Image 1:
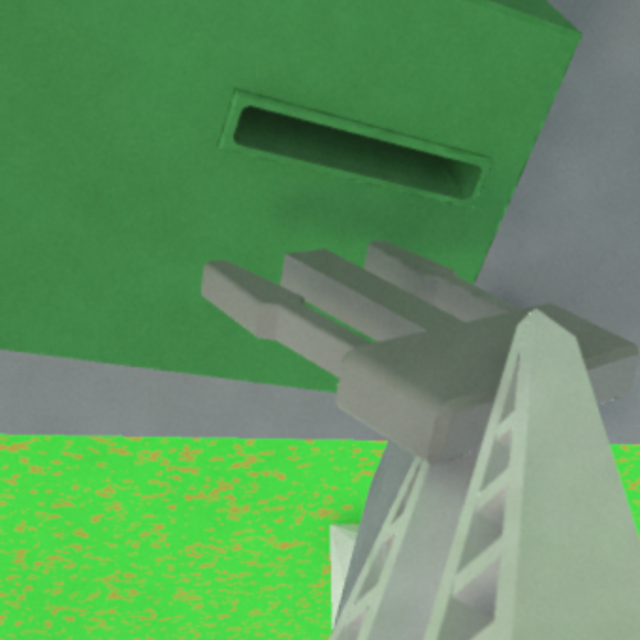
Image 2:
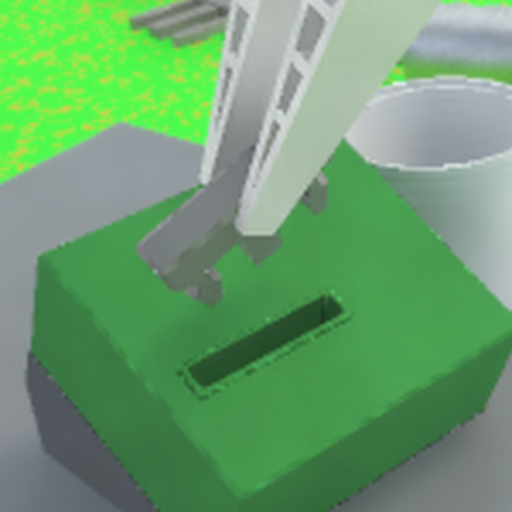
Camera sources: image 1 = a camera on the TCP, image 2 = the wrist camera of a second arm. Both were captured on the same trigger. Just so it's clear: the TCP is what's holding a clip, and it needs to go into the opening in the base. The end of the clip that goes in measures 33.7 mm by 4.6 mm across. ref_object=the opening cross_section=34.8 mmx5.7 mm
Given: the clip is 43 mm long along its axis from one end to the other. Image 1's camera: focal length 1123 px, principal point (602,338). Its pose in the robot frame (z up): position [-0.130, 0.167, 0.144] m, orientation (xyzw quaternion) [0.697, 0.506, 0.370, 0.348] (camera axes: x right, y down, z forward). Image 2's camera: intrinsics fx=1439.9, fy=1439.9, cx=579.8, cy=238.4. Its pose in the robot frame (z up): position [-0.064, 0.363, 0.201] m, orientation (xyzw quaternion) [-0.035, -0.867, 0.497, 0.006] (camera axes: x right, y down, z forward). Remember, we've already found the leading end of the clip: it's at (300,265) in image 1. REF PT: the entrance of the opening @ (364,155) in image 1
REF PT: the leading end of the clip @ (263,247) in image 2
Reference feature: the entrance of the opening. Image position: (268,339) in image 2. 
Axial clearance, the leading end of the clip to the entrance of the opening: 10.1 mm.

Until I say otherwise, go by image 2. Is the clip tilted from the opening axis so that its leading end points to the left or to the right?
Right
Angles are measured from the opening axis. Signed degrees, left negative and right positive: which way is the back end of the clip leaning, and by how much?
-9°
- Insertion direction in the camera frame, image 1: [-0.39, -0.55, 0.74]
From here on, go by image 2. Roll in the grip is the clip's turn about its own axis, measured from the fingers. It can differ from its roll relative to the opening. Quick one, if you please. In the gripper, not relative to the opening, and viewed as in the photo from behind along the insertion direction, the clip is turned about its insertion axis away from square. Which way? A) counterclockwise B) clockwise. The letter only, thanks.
A
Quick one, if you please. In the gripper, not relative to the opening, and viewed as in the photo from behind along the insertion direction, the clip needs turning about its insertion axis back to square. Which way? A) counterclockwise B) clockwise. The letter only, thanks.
B
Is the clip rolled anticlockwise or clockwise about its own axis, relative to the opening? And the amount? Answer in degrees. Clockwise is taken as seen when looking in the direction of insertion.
Anticlockwise, 5°
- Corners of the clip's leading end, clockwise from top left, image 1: (204,261), (386,239), (380,269), (200,297)
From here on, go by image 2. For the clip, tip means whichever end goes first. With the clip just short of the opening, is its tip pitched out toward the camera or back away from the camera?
Back away from the camera
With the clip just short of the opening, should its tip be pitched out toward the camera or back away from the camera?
Out toward the camera
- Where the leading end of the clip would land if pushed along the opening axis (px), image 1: (286,229)
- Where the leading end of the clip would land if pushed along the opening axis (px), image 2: (255,278)
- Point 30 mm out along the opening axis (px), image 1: (423,265)
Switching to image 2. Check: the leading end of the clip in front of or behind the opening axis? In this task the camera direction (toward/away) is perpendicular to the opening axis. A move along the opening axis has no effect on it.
Behind
